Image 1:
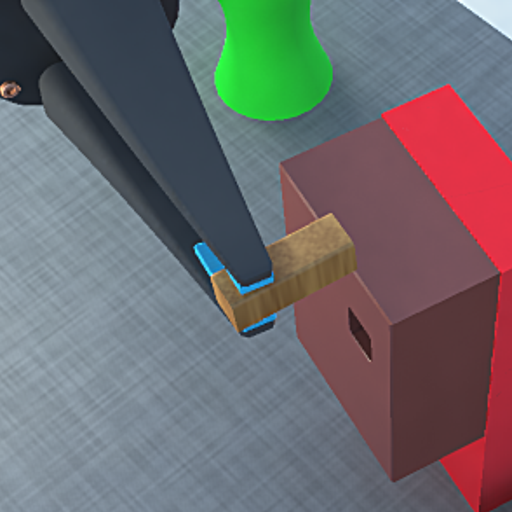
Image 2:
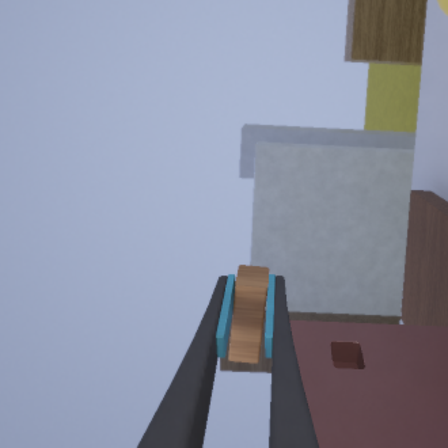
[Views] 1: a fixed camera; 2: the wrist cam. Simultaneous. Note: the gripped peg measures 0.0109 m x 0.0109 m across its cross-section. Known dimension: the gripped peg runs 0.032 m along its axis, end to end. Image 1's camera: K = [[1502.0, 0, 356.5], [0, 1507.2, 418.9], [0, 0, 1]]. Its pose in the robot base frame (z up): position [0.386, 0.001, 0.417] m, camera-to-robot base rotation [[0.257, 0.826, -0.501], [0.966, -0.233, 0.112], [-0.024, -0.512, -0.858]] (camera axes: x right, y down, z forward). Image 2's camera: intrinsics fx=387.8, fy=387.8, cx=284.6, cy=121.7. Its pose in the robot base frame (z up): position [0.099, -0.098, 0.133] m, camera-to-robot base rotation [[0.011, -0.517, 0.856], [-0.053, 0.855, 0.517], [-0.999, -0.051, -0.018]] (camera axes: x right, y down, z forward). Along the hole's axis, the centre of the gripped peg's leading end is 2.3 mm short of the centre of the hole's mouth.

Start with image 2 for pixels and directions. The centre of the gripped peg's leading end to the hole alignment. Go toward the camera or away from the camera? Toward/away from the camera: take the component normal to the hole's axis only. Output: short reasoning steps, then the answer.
Image 2: tip at (244, 349), hole at (347, 354)
Image 1: tip at (344, 241), hole at (359, 335)
Let g be the gap along the axis, d the offset away from image 2's camera, and s the offset to the right in image 2
s ≈ -37.7 mm
In image 2 it looks -6.7 mm out along the axis: 0.69 g + 0.71 d + 0.12 s = -6.7
In image 1 it looks -6.0 mm out along the axis: 0.97 g - 0.11 d + 0.23 s = -6.0
Solving: g = 2.2 mm, d = -5.2 mm
So: away

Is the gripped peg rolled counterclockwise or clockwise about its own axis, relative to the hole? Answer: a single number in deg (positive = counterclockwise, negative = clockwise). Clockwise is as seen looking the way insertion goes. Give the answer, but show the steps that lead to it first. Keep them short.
Across its tip, its midline runs from (230, 347) to (259, 350)
Matched to the hole, that would run from (230, 347) to (259, 350)
So it's rolled about 0°
So: 0

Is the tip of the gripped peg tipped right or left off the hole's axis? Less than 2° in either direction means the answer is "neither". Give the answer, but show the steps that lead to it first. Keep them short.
Tip at (244, 349)
30 mm back along its center line: (252, 279)
If it were straight, that would be at (247, 280)
The difference has a component of 5.1 px right
At about 2.89 px/mm, that's 5.1 / 2.89 = 1.8 mm
Its tail end leans asin(1.8 / 30) = 3° that way, so its tip points left
So: left

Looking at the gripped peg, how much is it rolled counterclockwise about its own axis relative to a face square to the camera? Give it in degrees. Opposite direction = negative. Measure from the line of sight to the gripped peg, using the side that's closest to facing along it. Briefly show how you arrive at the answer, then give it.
Across its tip, its midline runs from (230, 347) to (259, 350)
Square to the camera, that would run from (230, 348) to (259, 350)
So it's rolled about 0°
So: 0
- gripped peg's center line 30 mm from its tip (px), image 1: (230, 301)
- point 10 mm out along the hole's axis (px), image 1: (325, 351)
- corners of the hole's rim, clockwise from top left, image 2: (330, 341), (359, 342), (365, 368), (333, 367)
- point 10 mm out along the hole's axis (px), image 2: (350, 333)
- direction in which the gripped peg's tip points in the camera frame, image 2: [-0.11, 0.96, 0.27]
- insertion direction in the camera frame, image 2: [-0.05, 0.96, 0.29]
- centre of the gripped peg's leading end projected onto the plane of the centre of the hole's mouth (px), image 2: (244, 354)
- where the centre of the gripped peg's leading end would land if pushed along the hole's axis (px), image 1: (352, 237)

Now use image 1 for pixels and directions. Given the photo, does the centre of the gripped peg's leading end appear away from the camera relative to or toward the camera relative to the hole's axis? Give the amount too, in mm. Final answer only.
toward, 31.1 mm

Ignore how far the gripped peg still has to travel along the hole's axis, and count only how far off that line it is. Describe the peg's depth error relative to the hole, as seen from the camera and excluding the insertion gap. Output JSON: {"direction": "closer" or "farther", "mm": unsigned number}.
{"direction": "closer", "mm": 31.1}
